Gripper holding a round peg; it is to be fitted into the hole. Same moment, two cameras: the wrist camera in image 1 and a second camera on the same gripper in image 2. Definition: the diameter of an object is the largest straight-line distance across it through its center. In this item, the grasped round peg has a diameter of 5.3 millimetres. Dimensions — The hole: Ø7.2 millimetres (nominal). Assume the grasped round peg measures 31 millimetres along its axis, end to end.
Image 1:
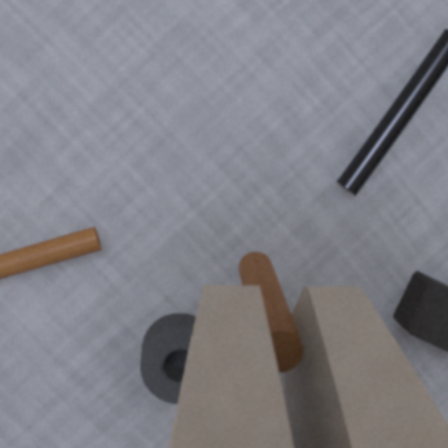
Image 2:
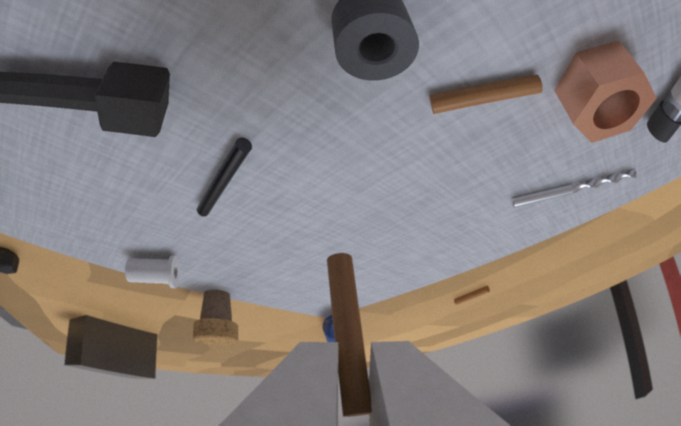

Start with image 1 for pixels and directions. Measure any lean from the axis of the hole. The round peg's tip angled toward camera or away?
toward

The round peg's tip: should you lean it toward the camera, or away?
away

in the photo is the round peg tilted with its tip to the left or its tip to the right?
right

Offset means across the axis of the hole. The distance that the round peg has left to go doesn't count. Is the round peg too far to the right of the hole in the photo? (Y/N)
Y

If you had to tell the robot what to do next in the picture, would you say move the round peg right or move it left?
I'd say move it left.

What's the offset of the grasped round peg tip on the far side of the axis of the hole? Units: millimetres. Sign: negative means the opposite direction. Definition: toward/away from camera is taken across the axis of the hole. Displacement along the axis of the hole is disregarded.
-24

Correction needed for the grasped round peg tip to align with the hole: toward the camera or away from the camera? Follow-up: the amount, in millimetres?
24 mm away

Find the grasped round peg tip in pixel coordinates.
(255, 267)

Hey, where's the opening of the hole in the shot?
(180, 367)

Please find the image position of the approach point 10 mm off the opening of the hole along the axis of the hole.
(182, 384)

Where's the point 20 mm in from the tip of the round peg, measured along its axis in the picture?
(269, 315)

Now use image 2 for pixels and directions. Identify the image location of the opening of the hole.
(377, 49)

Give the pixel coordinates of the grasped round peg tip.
(339, 259)

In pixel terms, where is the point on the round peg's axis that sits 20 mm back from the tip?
(350, 354)

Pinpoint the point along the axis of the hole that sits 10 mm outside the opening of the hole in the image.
(385, 81)

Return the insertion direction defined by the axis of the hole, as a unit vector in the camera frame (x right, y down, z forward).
[-0.08, -0.87, 0.49]

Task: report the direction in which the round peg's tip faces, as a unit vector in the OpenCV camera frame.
[-0.10, -0.81, 0.58]

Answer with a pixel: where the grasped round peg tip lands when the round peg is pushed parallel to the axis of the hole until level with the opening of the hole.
(330, 141)

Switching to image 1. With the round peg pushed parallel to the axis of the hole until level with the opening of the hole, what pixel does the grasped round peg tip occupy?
(234, 235)

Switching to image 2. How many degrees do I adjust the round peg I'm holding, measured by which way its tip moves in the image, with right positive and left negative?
2°

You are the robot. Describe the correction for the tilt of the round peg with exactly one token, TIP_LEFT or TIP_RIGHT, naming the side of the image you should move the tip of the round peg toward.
TIP_RIGHT
